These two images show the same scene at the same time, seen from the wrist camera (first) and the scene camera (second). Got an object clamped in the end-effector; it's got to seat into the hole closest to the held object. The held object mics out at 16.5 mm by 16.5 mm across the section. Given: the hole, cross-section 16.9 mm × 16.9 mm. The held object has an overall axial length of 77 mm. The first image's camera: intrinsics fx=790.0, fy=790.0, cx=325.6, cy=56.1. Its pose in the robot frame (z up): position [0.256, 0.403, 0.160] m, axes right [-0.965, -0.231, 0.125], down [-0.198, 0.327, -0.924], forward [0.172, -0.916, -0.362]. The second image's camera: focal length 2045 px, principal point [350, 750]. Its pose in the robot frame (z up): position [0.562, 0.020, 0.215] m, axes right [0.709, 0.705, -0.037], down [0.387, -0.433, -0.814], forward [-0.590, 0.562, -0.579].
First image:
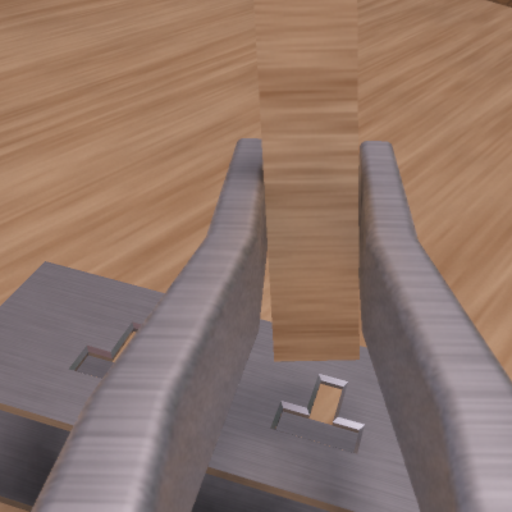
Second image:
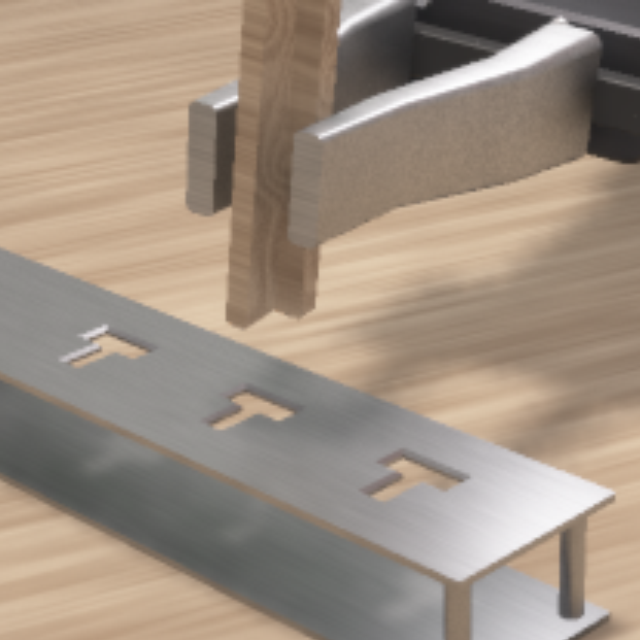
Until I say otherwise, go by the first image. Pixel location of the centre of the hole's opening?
[323, 407]

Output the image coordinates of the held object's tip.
[317, 334]

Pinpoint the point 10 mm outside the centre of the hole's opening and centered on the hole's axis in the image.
[329, 371]

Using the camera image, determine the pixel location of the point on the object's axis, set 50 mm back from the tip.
[310, 112]

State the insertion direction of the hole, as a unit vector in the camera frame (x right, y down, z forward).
[-0.13, 0.92, 0.36]

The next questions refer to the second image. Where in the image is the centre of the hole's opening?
[242, 410]

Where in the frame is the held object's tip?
[258, 314]

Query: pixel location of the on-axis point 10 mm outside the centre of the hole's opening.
[239, 365]

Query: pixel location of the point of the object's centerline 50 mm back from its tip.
[274, 69]

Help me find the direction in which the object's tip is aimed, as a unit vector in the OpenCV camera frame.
[-0.09, 0.77, 0.63]

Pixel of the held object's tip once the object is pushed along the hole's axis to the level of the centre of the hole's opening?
[264, 410]

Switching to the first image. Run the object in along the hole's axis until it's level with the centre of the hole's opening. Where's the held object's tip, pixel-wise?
[305, 413]

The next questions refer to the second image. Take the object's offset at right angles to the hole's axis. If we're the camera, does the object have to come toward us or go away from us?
away from us

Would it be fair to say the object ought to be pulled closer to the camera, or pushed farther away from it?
pushed

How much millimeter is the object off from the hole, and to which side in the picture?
4.4 mm to the right

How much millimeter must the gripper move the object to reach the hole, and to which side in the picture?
4.4 mm to the left

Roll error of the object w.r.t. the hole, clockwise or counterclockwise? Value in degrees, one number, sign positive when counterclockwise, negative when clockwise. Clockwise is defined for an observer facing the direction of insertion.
14

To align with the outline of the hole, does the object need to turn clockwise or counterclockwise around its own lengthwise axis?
clockwise

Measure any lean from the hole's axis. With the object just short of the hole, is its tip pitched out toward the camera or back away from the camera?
Back away from the camera

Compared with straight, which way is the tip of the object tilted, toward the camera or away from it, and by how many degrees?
Away from the camera, 5°

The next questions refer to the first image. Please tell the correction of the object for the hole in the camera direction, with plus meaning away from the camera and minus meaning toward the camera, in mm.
+2.4 mm

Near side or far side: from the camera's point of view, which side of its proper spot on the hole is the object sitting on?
Near side
